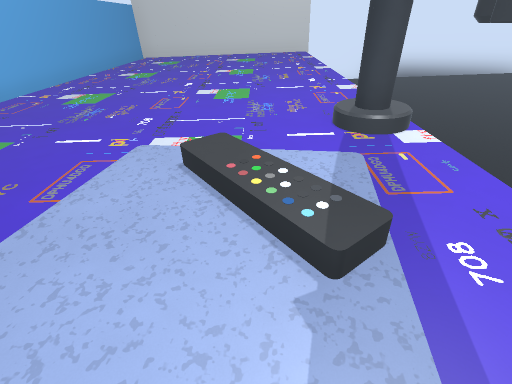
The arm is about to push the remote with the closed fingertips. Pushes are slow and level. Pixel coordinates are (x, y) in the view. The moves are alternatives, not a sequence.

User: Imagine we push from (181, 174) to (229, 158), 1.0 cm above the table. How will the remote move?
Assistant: It slides, and turns clockwise by about 20° (seen from above).

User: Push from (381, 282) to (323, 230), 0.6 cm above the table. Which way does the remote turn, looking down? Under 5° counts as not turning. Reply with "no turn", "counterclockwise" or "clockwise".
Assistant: no turn

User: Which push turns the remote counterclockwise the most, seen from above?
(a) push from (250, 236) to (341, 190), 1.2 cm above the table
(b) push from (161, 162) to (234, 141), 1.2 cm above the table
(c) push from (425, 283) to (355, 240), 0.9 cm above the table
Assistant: (a)

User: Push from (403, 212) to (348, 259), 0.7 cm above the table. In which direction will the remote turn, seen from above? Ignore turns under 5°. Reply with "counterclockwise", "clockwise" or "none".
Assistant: clockwise

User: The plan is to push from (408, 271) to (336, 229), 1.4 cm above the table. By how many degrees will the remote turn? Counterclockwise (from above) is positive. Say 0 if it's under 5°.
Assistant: 0
